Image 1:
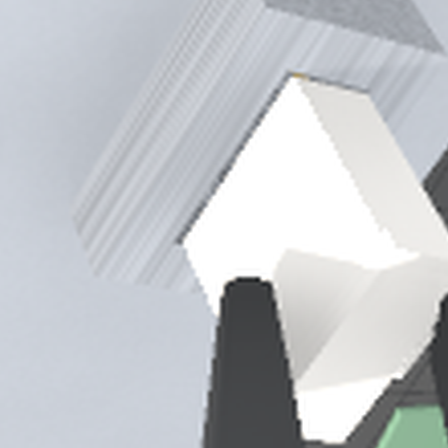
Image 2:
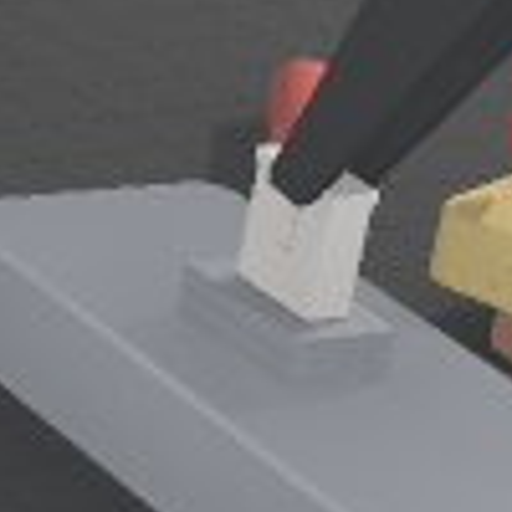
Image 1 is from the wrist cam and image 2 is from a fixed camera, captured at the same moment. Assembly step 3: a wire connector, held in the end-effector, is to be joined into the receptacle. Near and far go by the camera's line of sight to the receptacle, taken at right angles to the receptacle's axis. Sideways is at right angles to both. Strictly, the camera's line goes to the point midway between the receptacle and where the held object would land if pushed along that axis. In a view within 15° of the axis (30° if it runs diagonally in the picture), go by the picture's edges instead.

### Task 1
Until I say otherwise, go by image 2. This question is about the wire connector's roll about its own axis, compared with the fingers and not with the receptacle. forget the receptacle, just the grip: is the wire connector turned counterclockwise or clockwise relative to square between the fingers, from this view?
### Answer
clockwise

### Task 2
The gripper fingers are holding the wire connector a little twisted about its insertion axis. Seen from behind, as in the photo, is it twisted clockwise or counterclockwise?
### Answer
Clockwise

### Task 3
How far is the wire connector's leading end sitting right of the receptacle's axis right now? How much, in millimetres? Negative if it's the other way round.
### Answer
0

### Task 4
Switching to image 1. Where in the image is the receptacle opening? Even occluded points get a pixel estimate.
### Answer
(269, 168)

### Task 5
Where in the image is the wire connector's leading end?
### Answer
(273, 167)

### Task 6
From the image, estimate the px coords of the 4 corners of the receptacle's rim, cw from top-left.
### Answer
(286, 70), (369, 91), (254, 257), (173, 243)

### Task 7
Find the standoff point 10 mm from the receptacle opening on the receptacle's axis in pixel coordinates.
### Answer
(313, 254)

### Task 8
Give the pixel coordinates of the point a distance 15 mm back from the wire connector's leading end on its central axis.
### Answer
(341, 298)

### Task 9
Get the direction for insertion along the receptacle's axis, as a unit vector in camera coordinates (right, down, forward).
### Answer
[-0.30, -0.69, 0.66]

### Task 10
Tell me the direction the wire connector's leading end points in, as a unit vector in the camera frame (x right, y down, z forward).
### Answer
[-0.30, -0.69, 0.66]

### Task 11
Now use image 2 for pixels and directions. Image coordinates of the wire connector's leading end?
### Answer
(290, 295)

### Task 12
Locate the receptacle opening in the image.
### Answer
(289, 296)

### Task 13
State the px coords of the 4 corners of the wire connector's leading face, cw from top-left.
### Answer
(235, 273), (277, 269), (346, 318), (304, 322)

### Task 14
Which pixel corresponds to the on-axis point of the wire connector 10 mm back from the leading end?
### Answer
(303, 234)

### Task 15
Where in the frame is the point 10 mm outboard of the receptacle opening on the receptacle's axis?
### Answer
(302, 234)

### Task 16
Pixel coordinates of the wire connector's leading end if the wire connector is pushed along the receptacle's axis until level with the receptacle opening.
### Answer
(290, 296)

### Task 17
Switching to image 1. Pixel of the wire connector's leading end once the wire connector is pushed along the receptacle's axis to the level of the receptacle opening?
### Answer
(272, 165)
